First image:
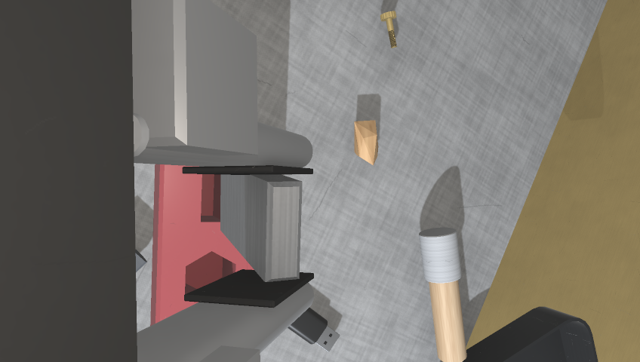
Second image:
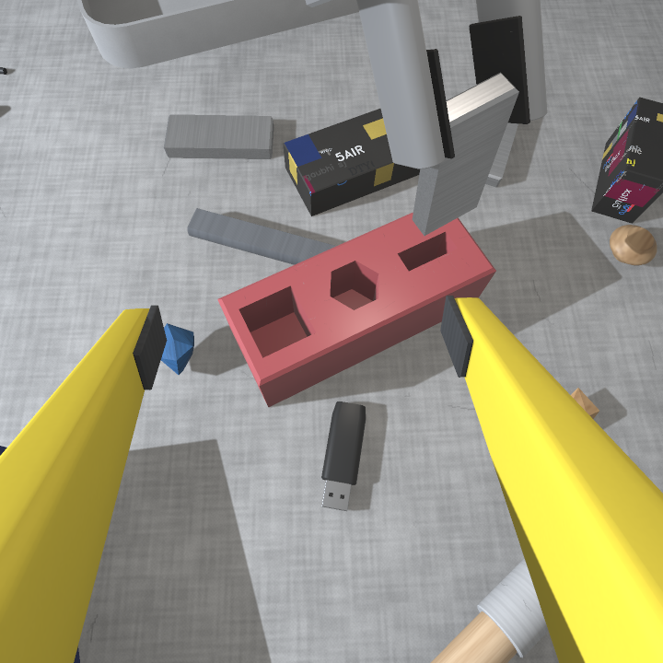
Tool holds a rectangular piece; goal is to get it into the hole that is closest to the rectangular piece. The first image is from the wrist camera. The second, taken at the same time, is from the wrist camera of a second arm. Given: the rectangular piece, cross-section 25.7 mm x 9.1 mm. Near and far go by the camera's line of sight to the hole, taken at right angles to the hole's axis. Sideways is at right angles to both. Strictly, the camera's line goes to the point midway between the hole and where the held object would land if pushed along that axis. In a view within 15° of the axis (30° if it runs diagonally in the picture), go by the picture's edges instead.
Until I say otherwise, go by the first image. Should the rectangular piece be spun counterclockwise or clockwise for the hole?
Clockwise
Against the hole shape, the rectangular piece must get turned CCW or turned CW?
CW
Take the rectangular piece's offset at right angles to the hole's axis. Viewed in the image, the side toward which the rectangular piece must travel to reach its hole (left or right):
Left
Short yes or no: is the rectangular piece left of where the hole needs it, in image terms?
No
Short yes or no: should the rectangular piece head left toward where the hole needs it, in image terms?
Yes
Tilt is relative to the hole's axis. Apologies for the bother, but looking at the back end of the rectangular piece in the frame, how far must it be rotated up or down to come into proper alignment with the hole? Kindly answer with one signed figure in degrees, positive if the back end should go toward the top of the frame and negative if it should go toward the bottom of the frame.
+5°
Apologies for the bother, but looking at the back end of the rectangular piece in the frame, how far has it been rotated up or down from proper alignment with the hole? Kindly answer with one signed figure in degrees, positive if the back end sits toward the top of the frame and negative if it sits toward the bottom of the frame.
-5°
